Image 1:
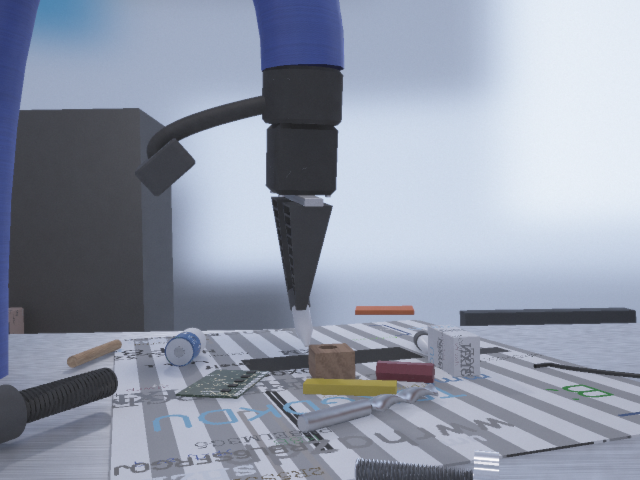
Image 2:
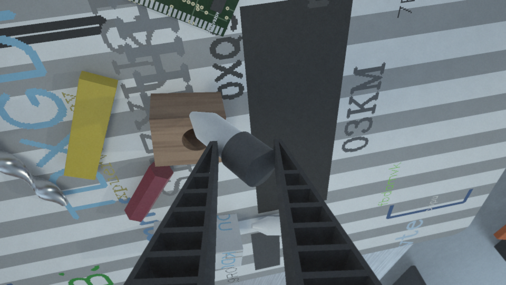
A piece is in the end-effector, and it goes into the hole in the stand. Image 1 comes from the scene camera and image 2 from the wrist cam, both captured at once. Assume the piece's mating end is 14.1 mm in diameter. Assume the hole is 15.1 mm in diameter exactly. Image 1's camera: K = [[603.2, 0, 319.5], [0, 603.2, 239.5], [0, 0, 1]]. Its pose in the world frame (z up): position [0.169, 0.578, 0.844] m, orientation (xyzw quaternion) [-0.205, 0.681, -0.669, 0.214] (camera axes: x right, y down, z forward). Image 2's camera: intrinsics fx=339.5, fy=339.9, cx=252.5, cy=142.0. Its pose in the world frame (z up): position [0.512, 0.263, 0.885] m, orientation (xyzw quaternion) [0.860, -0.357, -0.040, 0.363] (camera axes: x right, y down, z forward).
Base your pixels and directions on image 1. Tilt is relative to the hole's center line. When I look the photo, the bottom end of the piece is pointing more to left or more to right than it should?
right
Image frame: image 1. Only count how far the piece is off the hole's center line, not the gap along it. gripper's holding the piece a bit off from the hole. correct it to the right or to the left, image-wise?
to the right
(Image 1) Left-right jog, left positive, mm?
-17 mm
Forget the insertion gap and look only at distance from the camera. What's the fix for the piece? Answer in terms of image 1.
Move it away from the camera.
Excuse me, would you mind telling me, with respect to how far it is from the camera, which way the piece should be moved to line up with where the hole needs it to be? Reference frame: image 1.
Farther from the camera
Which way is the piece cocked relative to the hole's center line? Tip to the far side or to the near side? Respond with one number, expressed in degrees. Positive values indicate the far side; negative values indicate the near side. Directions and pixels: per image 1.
-29
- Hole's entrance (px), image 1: [327, 347]
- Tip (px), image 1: [306, 346]
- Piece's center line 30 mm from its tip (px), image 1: [301, 311]
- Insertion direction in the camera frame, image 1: [0.02, 1.00, 0.01]
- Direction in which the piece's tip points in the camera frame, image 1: [0.17, 0.86, -0.47]
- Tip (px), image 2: [192, 114]
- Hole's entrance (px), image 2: [197, 139]
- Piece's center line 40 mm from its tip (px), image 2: [248, 158]
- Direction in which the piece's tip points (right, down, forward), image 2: [-0.66, -0.48, 0.58]
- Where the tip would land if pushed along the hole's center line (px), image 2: [192, 112]
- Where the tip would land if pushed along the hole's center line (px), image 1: [307, 348]
